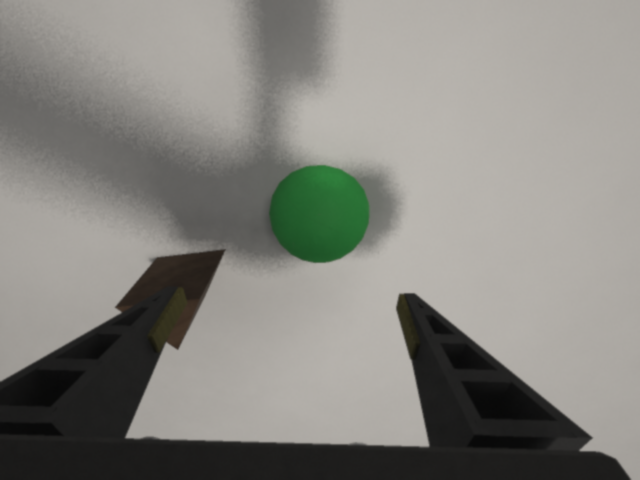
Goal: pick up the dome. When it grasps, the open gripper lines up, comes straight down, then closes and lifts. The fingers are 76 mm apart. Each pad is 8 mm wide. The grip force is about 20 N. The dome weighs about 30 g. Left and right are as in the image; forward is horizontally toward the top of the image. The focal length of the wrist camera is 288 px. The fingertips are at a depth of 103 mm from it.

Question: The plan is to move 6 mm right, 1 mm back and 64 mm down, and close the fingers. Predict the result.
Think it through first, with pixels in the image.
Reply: Open fingertips: (245, 215) and (383, 219)
Their height above the table: 9 mm
Way in: clear.
The fingers overlap it by 20 mm from their tips.
Width at the pads: 54 mm
Once gripped, the pads press on it about 20° from head-on.
Weight: about 30 g
Center of mass: (319, 222), 2 mm horizontally from the middle of where it's gripped
The pads can hold that.
Answer: It's held firmly, and lifts cleanly.
